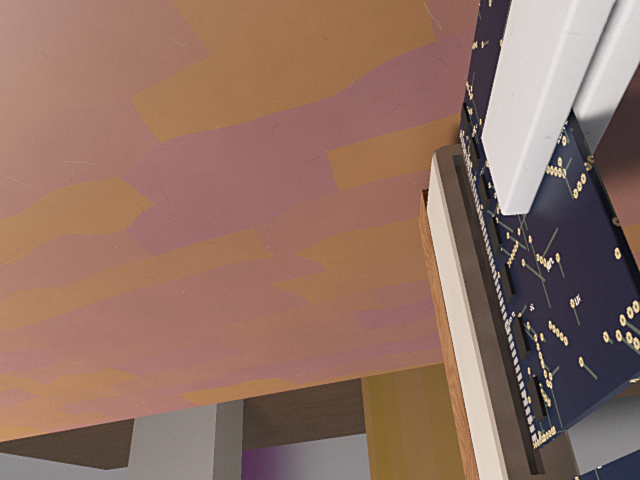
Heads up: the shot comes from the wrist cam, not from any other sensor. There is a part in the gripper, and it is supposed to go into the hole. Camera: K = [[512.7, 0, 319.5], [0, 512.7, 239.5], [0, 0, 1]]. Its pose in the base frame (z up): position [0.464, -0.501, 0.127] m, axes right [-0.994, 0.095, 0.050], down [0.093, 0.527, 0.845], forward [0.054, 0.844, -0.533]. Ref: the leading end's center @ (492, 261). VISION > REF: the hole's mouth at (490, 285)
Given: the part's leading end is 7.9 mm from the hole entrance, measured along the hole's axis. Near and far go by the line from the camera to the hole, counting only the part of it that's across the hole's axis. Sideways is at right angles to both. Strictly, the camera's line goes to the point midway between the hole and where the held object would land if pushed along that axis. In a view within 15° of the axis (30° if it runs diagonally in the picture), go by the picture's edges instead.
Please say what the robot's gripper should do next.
Move the part 2 mm right and 3 mm closer to the camera. Then guide it straight in.
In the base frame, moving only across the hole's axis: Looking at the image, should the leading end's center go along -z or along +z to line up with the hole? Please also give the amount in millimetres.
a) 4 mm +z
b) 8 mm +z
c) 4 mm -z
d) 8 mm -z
a
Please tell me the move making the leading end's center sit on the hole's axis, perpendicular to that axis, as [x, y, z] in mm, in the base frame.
[0.1, 0.0, 3.6]
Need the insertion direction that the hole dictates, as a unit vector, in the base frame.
[-0.02, 1.00, 0.00]
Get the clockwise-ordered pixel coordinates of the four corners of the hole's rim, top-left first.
(452, 157), (462, 156), (544, 470), (529, 471)
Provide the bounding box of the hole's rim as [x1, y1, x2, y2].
[452, 156, 544, 471]
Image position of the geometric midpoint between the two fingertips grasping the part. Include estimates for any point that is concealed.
(520, 174)
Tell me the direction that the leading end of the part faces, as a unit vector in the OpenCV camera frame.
[0.11, 0.52, 0.85]
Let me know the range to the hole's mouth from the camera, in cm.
15.7 cm
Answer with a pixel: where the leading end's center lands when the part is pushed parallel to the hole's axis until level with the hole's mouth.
(487, 274)
